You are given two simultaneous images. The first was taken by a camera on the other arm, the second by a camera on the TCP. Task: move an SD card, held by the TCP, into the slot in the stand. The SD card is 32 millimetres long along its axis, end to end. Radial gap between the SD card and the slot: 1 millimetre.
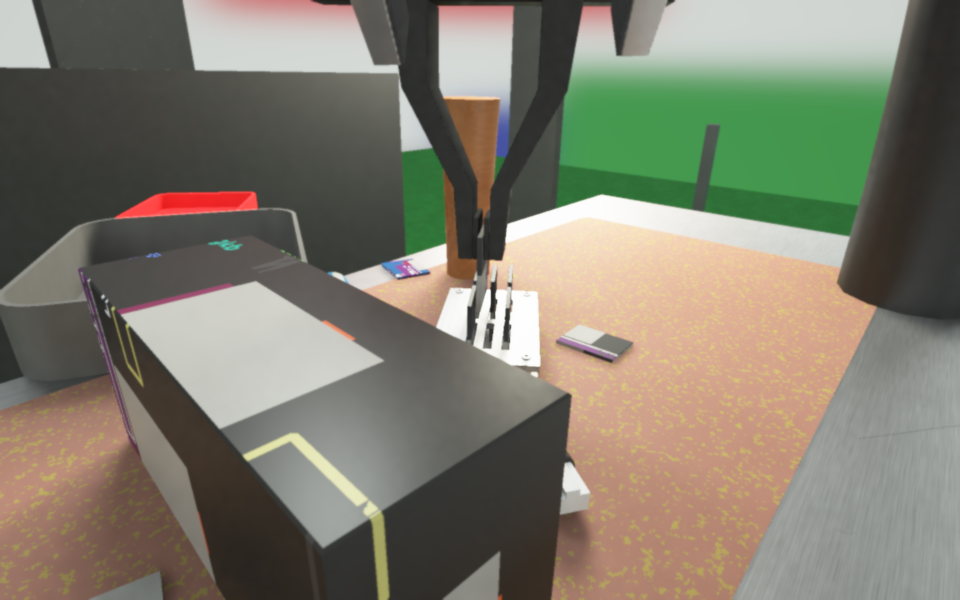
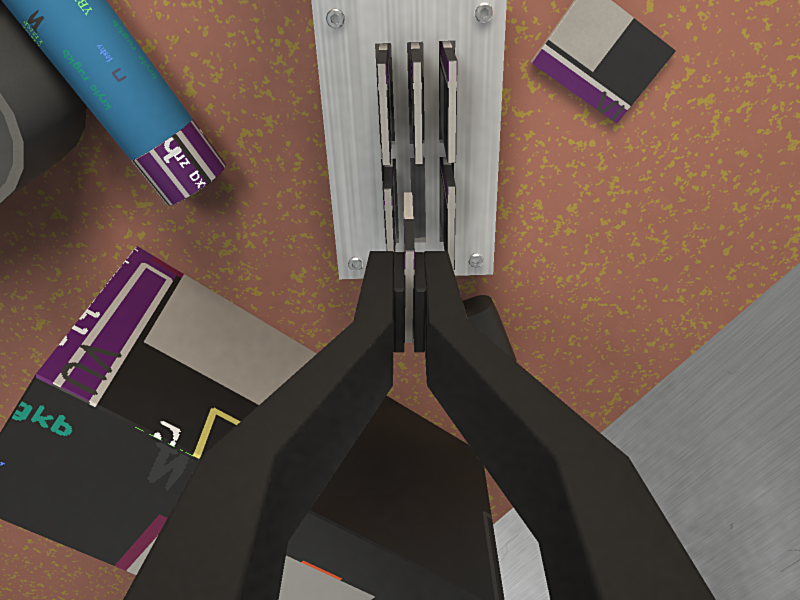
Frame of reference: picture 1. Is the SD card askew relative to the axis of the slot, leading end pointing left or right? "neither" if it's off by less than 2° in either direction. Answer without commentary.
neither
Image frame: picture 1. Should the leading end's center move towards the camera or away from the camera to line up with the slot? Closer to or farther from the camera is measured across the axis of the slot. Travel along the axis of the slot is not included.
Away
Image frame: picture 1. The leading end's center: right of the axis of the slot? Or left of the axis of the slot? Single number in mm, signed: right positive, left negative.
-3.5
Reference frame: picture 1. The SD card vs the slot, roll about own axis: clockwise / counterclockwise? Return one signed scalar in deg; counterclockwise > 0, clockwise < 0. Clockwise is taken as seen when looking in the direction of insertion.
-2
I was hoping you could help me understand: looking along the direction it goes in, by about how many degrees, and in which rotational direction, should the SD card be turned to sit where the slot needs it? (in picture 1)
2° counterclockwise
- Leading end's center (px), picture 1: (481, 300)
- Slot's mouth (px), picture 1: (489, 335)
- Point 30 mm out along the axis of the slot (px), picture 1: (490, 273)
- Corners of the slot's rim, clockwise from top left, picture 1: (486, 322), (495, 323), (491, 349), (482, 348)
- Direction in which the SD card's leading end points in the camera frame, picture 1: [-0.02, 0.92, 0.39]
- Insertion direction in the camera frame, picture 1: [-0.02, 0.92, 0.39]
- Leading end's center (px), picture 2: (407, 235)
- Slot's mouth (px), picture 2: (418, 201)
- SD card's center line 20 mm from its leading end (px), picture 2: (408, 272)
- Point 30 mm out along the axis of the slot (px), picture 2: (421, 250)
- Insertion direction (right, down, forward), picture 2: [0.00, -0.52, 0.85]
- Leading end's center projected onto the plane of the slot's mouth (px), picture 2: (406, 208)
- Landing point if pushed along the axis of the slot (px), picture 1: (481, 336)
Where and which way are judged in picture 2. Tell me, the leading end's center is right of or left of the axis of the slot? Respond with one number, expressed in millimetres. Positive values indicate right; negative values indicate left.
-3.4
